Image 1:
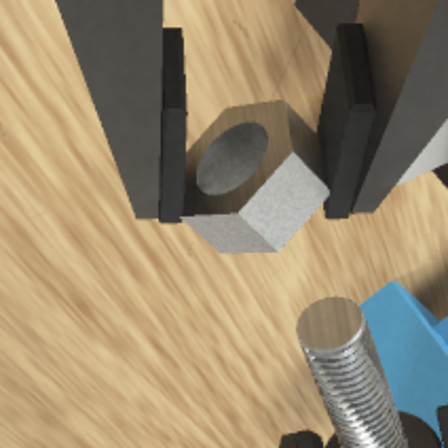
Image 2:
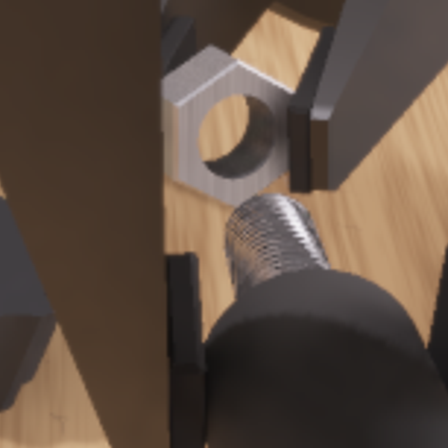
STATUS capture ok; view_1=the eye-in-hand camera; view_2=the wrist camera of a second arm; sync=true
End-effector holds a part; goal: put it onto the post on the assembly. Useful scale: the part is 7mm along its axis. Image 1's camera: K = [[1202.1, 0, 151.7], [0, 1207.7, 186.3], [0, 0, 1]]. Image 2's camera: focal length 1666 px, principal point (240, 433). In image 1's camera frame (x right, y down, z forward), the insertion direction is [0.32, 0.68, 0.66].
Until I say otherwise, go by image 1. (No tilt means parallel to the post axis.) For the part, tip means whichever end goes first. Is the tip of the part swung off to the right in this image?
Yes.
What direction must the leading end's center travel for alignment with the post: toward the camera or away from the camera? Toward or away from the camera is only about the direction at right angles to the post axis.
away
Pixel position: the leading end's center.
(272, 198)
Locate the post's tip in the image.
(329, 322)
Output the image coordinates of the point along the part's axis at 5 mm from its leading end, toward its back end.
(242, 168)
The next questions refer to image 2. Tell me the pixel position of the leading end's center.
(237, 137)
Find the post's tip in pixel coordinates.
(268, 236)
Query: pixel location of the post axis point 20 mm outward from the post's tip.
(247, 165)
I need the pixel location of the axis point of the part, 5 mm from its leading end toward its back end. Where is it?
(217, 124)
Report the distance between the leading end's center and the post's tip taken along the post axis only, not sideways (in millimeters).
22.7 mm
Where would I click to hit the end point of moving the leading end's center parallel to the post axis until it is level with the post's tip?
(261, 213)
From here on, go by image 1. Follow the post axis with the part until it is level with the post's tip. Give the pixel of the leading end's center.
(325, 338)
